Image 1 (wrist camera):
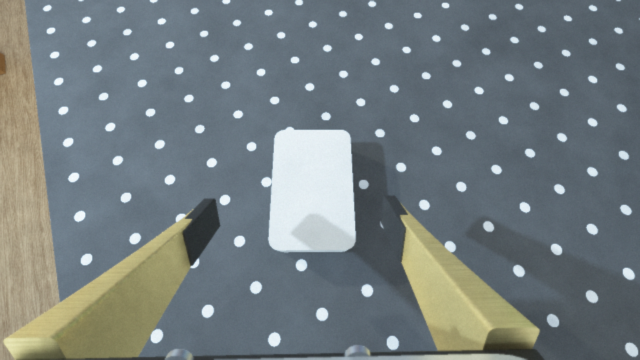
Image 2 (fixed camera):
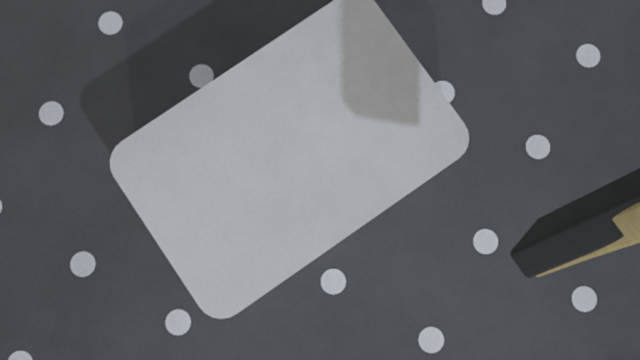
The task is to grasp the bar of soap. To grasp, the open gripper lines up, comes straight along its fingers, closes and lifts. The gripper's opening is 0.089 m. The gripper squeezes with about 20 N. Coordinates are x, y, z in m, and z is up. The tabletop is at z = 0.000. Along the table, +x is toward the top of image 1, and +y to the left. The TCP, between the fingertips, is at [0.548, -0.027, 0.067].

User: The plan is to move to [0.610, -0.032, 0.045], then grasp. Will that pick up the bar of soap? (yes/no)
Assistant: no

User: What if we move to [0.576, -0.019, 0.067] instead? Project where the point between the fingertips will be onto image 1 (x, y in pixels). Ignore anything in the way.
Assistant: [287, 163]

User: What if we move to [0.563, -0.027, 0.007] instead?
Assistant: [306, 207]

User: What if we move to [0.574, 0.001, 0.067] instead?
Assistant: [252, 166]

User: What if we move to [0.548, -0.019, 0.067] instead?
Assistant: [285, 211]
